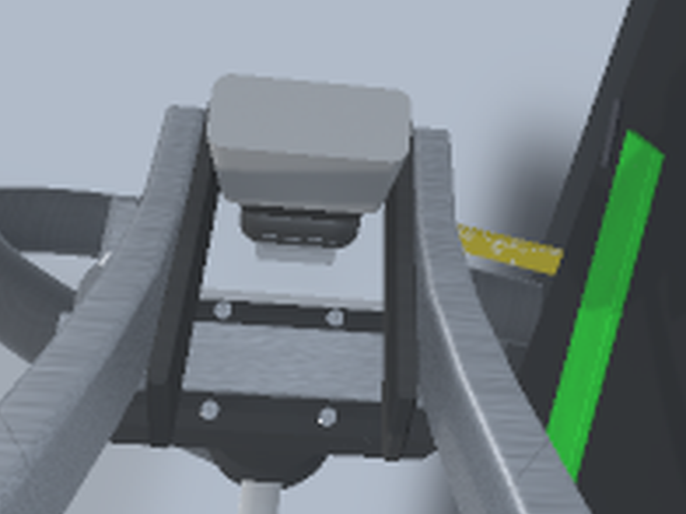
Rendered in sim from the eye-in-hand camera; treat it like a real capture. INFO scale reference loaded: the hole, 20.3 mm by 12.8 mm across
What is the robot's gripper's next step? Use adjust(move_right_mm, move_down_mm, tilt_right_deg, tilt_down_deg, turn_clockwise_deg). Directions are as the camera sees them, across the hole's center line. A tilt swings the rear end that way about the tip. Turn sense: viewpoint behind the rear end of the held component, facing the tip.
adjust(-0.2, -0.1, 0, 0, 0)

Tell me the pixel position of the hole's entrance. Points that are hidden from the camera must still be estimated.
[298, 226]

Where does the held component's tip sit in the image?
[300, 221]

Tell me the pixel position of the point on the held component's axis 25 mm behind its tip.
[303, 189]

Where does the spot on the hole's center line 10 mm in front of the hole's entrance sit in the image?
[299, 215]

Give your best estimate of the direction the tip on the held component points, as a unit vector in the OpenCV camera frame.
[-0.13, 0.38, 0.91]

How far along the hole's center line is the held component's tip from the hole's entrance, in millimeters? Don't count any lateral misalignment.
Unclear from nearly end-on: roughly 0 to 15 mm. A side view would help.

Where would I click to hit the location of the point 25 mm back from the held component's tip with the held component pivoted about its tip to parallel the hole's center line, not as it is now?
[303, 189]

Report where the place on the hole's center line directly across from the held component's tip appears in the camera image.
[298, 221]
